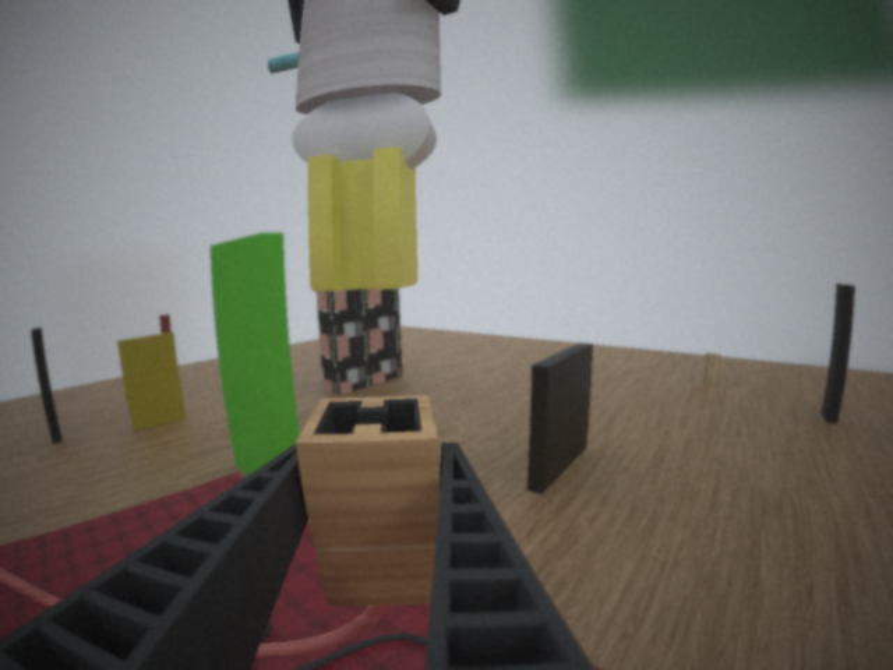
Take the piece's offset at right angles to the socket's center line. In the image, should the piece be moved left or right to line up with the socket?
Left
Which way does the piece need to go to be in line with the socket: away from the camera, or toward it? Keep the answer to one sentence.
It needs to go toward the camera.
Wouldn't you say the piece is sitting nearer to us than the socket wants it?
No
